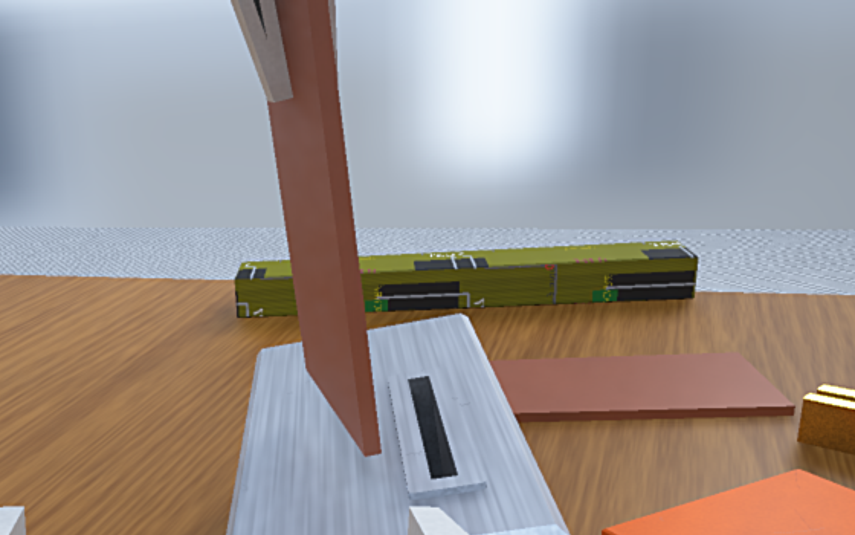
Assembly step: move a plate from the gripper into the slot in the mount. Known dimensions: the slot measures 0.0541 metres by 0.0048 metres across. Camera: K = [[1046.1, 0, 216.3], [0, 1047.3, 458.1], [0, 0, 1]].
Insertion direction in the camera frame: [0.21, 0.90, 0.37]
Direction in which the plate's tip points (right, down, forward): [0.17, 0.90, 0.39]
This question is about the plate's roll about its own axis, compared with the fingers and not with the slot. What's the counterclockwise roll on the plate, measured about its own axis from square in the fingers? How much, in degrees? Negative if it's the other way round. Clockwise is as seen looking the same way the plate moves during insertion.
1
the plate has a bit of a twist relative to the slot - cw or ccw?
ccw
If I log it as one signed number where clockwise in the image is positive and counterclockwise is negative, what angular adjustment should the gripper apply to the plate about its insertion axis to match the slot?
12°
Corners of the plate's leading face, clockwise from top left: (306, 370), (319, 367), (381, 454), (364, 457)
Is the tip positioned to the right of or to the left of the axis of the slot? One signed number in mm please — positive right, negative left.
-17.3
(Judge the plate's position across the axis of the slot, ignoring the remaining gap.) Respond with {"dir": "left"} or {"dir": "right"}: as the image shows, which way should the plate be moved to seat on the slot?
{"dir": "right"}
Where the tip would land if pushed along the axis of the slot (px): (344, 434)
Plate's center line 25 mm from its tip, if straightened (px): (318, 288)
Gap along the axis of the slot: 6.0 mm
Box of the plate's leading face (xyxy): [306, 367, 381, 457]
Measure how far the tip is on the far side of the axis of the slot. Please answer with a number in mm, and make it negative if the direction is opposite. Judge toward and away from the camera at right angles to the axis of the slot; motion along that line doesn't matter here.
0.6
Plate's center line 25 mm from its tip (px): (323, 287)
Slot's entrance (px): (429, 421)
